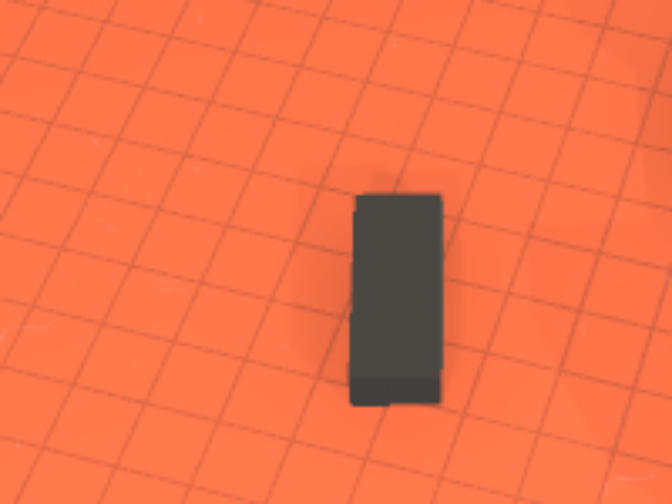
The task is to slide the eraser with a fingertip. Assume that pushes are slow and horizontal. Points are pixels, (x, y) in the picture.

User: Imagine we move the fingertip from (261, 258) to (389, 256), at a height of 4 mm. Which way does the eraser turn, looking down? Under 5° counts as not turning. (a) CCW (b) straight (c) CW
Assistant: c
